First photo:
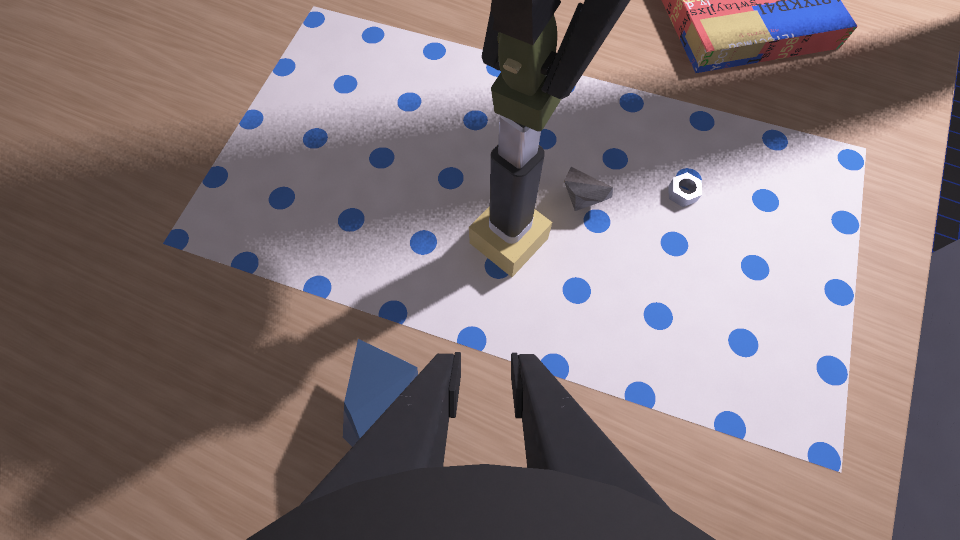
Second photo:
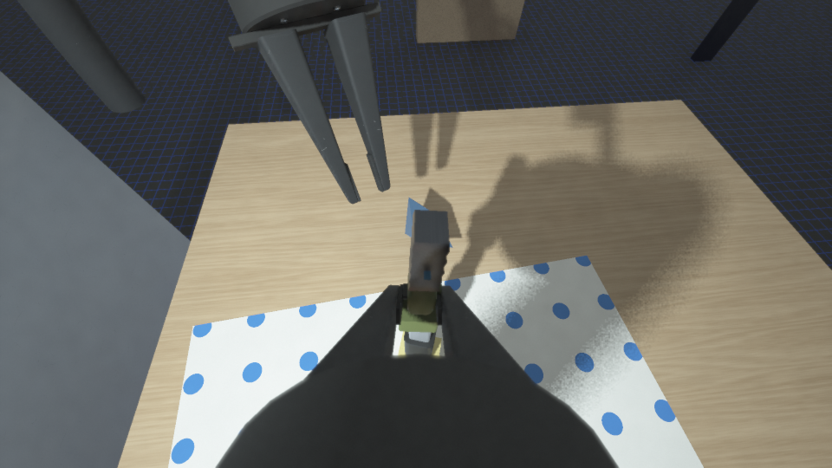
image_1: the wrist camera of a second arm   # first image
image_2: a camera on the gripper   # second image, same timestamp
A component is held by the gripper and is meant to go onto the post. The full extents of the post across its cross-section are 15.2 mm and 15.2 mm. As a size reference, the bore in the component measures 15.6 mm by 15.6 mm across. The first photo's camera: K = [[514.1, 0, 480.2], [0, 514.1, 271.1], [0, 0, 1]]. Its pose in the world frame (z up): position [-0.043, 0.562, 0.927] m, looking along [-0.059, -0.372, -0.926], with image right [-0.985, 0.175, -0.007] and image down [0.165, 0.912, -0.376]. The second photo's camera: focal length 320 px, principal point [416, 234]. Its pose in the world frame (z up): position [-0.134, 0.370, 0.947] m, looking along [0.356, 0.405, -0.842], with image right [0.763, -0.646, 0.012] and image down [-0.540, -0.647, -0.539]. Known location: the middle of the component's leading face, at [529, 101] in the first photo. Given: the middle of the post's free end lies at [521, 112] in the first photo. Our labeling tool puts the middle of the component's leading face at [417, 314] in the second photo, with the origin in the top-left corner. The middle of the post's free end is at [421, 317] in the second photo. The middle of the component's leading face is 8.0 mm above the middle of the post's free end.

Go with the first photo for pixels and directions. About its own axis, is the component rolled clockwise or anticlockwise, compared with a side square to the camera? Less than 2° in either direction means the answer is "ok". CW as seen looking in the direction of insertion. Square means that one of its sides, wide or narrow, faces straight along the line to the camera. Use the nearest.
clockwise
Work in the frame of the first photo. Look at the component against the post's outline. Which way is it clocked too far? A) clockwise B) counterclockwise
B
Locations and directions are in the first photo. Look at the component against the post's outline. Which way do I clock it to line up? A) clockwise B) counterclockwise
A
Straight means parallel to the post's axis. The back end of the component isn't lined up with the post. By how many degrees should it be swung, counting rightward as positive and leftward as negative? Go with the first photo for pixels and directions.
+5.4°
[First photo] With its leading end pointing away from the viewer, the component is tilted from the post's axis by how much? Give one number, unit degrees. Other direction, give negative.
4.9
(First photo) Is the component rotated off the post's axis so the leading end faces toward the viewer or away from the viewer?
away
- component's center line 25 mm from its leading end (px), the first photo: [528, 60]
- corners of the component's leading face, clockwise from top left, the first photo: [519, 71], [567, 90], [540, 133], [492, 112]
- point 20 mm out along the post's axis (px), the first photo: [525, 79]
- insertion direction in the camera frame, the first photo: [0.01, 0.38, 0.93]
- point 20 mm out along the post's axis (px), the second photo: [422, 306]
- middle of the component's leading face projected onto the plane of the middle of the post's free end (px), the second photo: [417, 318]
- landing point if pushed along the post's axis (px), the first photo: [528, 113]
